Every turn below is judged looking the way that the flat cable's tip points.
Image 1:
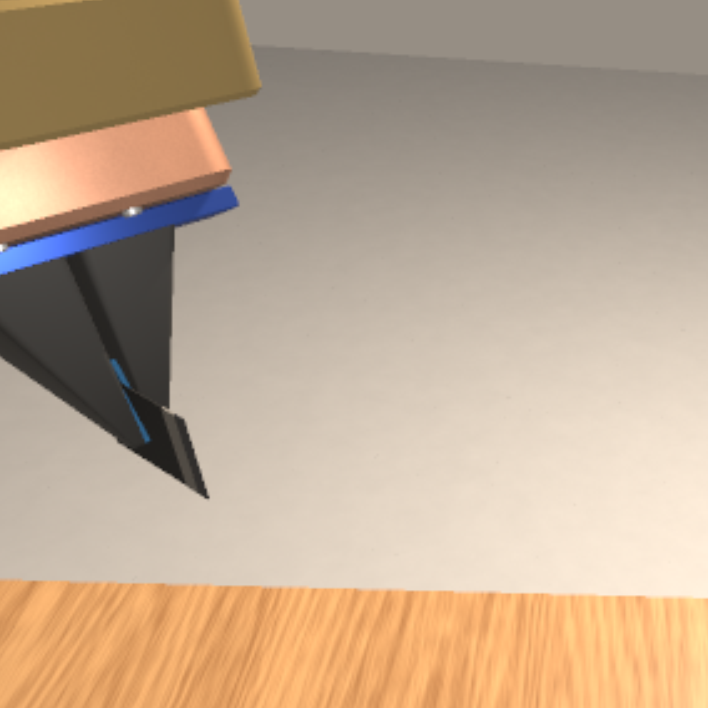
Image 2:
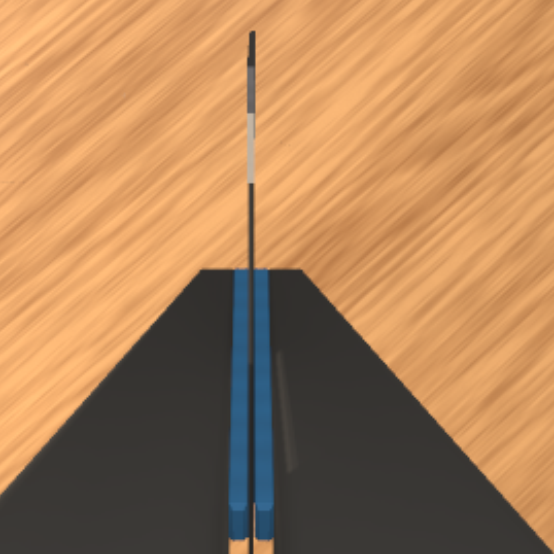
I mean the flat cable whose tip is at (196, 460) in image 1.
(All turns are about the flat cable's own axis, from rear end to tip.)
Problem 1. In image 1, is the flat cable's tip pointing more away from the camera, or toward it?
Toward
